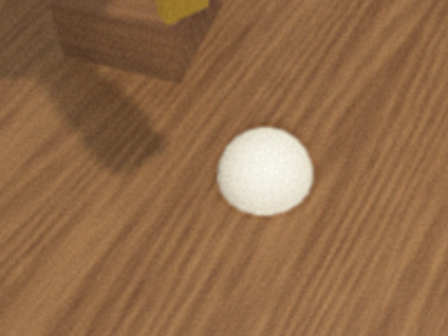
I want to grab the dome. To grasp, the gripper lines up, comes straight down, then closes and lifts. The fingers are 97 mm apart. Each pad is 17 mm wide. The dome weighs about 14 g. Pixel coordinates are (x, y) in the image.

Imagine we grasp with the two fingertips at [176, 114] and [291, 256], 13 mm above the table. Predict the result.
It slips out of the fingers as they lift.
